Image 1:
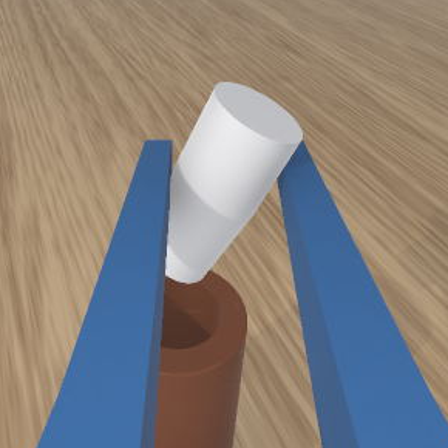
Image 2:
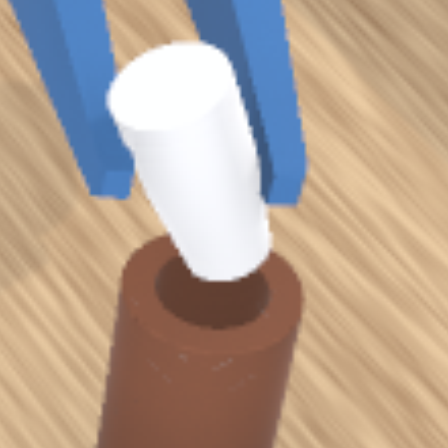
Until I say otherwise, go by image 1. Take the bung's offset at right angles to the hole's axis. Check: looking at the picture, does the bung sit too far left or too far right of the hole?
Too far left
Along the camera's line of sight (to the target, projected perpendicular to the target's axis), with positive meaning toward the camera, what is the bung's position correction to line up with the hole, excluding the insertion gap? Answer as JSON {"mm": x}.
{"mm": 2.6}
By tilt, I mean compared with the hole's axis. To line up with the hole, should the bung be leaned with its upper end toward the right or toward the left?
Its upper end should be leaned toward the left.
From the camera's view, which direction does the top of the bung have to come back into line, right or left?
Left
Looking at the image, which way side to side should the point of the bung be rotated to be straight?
Right
